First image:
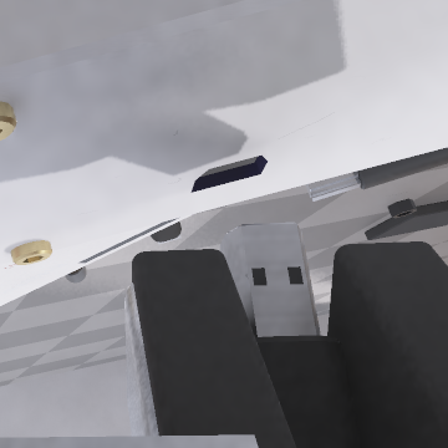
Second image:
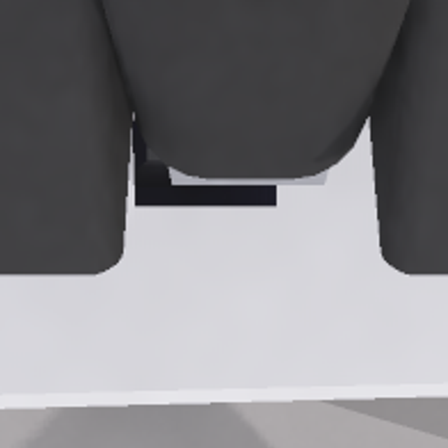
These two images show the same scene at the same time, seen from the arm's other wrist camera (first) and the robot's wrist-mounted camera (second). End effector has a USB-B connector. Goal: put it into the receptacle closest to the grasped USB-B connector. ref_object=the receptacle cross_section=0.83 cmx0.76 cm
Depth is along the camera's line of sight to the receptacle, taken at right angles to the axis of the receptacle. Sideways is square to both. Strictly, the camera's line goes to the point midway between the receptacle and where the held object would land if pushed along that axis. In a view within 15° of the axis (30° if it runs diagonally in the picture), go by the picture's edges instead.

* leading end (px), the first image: [261, 233]
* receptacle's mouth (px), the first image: [230, 173]
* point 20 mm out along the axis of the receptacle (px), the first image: [298, 352]
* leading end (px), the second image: [248, 113]
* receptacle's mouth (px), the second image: [204, 138]
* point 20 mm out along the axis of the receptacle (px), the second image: [293, 61]
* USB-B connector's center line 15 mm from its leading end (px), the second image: [251, 25]
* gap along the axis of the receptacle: 7.4 mm
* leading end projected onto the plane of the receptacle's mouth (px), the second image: [219, 137]
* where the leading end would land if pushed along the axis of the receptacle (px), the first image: [238, 171]
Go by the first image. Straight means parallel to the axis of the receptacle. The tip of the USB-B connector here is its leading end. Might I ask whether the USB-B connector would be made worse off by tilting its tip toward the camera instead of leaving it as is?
No
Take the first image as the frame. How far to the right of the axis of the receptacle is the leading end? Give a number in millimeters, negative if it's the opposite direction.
0.9
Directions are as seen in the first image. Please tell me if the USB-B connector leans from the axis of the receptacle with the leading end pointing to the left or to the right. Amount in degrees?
right, 11 deg
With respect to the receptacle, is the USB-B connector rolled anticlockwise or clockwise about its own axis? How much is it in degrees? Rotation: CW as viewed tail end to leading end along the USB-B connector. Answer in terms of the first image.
clockwise, 2 deg
